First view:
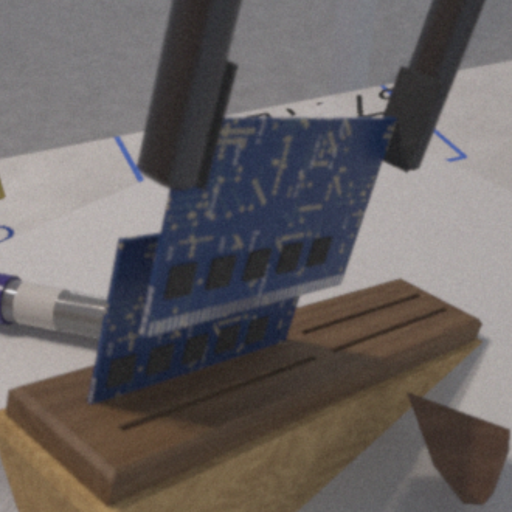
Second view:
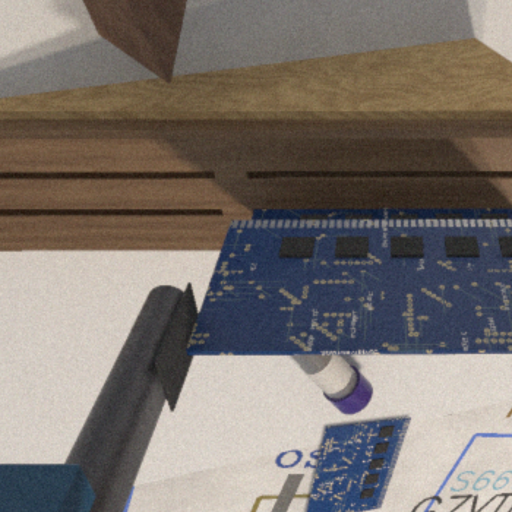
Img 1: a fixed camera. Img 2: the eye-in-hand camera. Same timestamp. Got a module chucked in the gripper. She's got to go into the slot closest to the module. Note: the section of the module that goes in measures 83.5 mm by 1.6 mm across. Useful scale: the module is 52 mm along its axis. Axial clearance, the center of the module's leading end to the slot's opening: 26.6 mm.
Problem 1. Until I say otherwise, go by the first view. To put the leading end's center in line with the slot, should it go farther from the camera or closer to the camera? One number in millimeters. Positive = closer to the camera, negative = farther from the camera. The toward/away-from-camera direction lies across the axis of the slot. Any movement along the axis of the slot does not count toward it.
0
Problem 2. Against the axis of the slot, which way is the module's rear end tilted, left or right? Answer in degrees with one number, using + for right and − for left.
0
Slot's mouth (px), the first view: [230, 388]
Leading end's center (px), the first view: [253, 307]
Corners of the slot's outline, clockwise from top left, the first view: [122, 424], [309, 356], [314, 359], [127, 429]
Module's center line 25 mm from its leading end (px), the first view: [277, 221]
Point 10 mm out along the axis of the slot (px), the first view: [239, 358]
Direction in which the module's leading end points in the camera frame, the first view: [-0.23, 0.85, 0.47]
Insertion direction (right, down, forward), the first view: [-0.23, 0.85, 0.47]
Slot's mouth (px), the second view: [385, 175]
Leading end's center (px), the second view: [384, 221]
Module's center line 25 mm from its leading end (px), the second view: [384, 276]
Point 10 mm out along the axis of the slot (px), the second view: [384, 191]
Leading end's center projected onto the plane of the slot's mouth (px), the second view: [385, 175]
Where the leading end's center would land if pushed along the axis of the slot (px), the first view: [230, 388]
